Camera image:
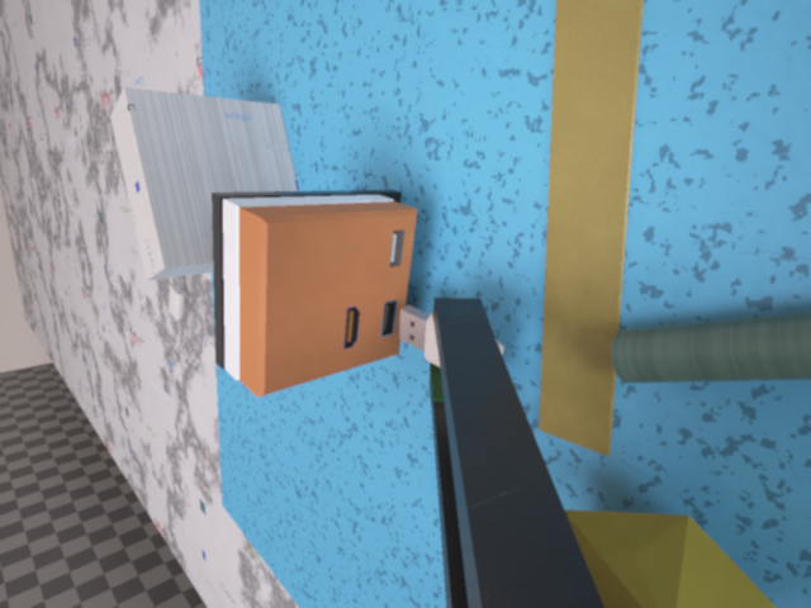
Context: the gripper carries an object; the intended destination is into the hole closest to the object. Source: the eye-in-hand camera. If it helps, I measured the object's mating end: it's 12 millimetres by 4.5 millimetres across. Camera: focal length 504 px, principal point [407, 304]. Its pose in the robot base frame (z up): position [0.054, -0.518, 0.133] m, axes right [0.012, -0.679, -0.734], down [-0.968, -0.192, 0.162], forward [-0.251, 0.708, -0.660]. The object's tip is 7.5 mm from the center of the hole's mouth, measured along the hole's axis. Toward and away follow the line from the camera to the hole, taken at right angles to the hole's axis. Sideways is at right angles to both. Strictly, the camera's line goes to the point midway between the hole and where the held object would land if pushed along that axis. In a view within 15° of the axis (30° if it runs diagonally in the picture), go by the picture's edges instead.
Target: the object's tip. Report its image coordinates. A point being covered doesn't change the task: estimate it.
[403, 322]

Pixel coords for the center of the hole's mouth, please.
[389, 318]

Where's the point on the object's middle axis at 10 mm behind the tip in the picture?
[426, 333]

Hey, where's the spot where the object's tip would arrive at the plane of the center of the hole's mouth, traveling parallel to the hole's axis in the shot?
[389, 314]

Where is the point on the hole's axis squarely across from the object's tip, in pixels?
[403, 326]

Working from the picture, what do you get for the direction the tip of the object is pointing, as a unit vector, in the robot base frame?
[0.18, 0.97, 0.13]

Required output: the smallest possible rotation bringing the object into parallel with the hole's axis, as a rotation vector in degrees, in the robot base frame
[-8, 1, 2]

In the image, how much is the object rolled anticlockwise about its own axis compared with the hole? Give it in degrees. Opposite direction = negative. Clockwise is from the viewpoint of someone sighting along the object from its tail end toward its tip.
9.7

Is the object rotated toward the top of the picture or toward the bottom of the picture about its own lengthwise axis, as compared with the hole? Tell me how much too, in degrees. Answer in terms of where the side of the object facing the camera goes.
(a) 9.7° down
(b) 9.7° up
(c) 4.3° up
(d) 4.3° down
a

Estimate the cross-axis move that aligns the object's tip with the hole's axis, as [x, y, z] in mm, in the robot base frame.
[-1.6, 0.3, -0.1]

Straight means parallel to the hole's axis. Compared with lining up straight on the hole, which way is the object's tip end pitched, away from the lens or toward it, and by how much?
Toward the lens, 7.4°

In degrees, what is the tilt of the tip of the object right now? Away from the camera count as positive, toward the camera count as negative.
-7.4°

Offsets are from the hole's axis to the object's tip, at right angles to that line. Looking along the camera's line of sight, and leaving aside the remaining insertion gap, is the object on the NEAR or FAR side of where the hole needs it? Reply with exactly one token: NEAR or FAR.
NEAR

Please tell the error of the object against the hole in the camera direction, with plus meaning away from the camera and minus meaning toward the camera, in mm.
-1 mm

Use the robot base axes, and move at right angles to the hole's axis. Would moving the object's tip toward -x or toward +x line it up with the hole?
-x

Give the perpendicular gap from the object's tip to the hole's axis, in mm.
2 mm
